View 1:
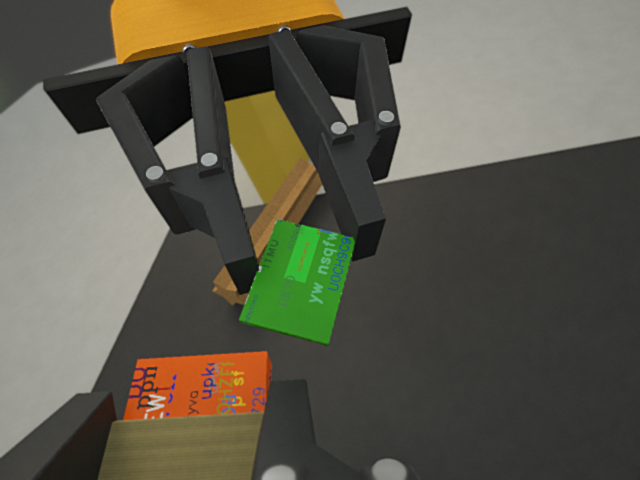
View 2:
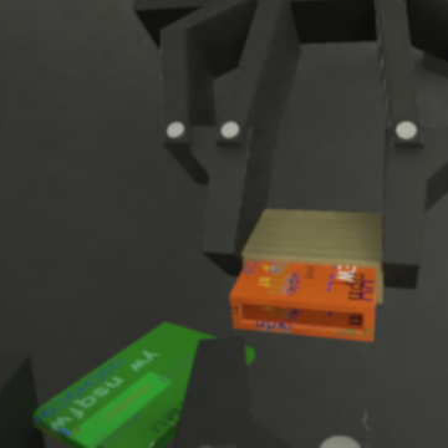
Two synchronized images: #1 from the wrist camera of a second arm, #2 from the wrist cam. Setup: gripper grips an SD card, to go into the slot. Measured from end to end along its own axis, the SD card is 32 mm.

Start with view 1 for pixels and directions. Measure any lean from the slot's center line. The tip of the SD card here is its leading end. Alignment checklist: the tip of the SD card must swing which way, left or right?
right
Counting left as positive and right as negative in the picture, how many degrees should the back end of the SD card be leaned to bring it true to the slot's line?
16.0°
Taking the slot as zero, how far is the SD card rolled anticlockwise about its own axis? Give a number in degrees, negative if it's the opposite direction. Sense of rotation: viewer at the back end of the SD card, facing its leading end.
+3.6
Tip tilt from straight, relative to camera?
12.6° away from the camera.
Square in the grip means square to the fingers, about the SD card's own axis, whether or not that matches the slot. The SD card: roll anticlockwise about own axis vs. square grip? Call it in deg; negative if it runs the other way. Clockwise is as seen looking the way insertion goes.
+0.4
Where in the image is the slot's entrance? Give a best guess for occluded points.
(207, 362)
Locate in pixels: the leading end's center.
(283, 333)
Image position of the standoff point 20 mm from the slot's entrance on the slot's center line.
(216, 291)
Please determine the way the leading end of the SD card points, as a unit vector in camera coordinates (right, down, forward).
[-0.26, 0.85, -0.46]
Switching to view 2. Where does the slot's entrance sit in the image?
(299, 318)
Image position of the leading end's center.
(207, 338)
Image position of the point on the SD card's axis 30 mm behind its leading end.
(85, 436)
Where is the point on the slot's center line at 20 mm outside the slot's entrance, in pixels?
(278, 394)
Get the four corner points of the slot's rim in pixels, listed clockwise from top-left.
(240, 305), (361, 315), (362, 332), (242, 321)
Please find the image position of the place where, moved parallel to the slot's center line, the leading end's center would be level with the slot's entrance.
(218, 316)
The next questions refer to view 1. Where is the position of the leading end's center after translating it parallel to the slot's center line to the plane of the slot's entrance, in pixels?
(283, 359)
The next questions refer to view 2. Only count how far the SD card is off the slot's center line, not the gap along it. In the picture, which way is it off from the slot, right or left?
left
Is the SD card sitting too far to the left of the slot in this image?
Yes
